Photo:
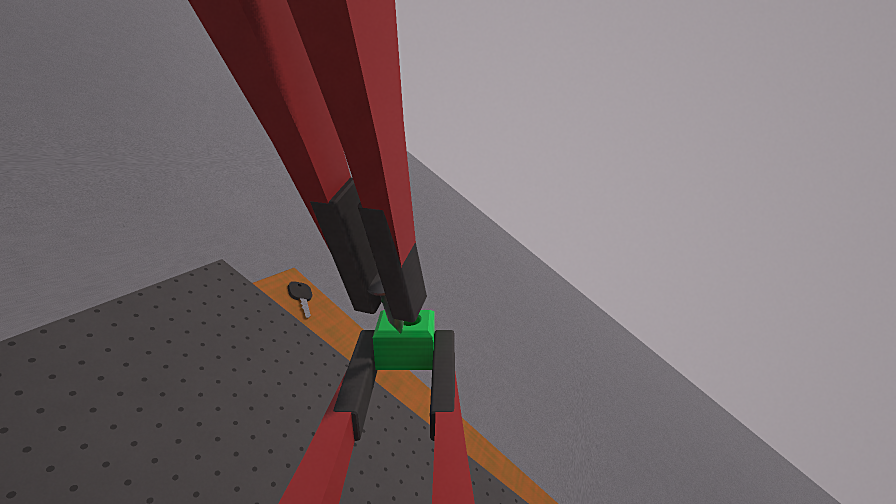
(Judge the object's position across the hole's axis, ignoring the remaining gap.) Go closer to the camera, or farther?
Farther.
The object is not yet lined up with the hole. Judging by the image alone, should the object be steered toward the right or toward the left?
Toward the right
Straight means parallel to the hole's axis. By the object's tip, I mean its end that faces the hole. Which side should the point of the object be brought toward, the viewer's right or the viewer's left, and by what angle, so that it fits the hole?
The viewer's left, 8.2°
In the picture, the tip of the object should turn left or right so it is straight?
left
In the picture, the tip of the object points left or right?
right
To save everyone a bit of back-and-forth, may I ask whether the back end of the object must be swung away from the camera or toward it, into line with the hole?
Away
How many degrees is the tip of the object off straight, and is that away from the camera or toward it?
19.1°, away from the camera
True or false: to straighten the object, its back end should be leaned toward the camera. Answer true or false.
false
